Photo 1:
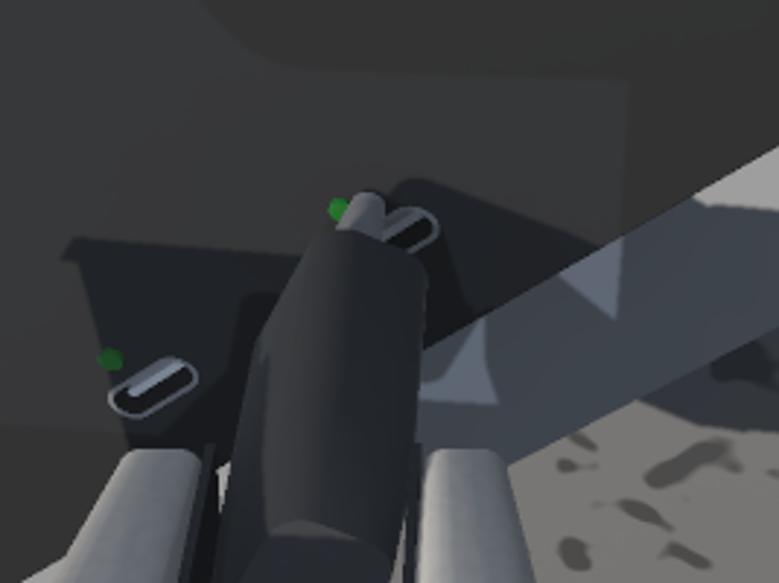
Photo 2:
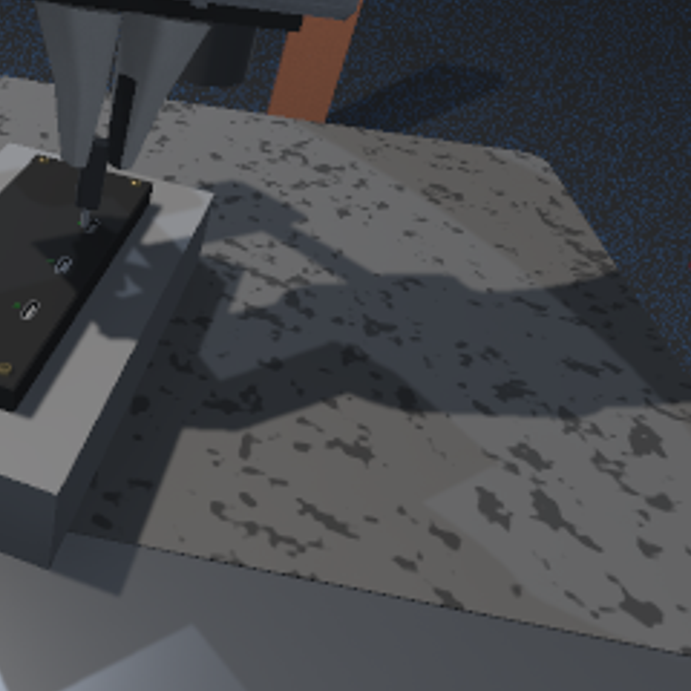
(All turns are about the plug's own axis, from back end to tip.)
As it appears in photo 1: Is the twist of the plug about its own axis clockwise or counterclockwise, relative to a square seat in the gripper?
Clockwise

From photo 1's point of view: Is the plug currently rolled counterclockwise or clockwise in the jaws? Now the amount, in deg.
25.9° clockwise

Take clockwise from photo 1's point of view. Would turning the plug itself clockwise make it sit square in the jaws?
No

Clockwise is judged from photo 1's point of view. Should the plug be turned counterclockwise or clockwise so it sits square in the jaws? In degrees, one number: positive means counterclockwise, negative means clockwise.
25.9
